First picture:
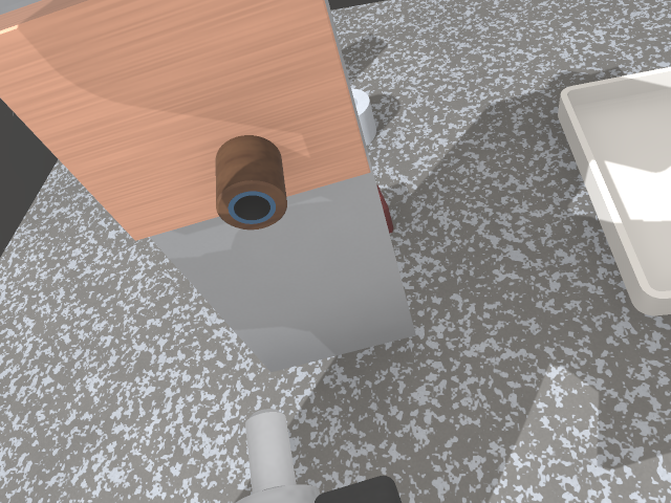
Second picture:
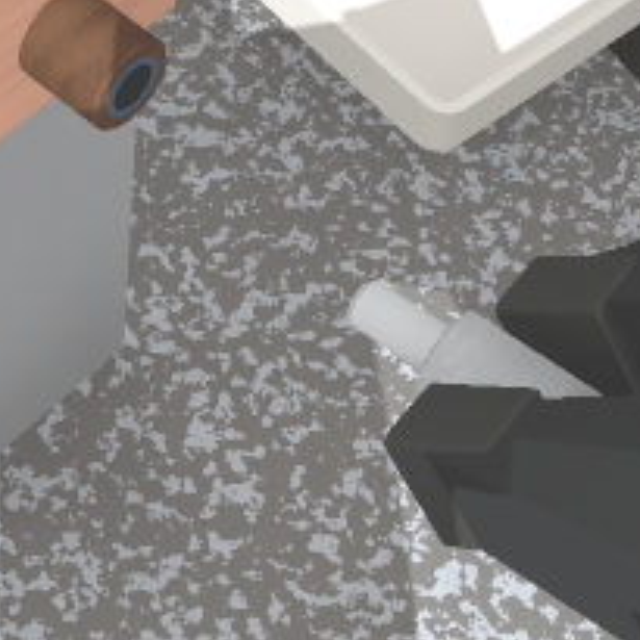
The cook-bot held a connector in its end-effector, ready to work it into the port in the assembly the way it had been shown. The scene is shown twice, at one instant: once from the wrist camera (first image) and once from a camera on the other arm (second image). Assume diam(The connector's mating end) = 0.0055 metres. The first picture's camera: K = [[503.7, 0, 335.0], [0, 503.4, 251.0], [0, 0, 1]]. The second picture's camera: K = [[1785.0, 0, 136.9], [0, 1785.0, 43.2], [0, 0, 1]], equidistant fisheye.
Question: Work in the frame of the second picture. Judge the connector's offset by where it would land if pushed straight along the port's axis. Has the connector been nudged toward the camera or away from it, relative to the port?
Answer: Away from it
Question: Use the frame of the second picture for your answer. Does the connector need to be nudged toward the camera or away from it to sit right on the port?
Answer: Toward it
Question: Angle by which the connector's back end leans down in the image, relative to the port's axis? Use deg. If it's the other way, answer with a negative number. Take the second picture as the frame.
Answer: -3
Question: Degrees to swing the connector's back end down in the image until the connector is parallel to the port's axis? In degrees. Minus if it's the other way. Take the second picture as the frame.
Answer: 3
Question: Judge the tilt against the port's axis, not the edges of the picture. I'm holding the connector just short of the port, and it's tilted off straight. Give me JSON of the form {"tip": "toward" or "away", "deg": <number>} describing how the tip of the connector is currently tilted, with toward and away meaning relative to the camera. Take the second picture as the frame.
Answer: {"tip": "toward", "deg": 2}
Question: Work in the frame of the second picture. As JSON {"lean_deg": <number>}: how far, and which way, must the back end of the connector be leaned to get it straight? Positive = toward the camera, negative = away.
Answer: {"lean_deg": 2}
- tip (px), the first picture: (264, 414)
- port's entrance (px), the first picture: (252, 208)
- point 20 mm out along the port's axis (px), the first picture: (258, 306)
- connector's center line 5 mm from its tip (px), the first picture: (269, 451)
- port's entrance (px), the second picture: (132, 87)
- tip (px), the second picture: (358, 297)
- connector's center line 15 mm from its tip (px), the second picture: (474, 374)
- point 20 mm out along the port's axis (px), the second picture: (267, 187)
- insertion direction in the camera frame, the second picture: [-0.73, -0.53, 0.44]
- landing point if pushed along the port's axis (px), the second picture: (121, 119)
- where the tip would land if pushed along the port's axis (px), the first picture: (252, 225)
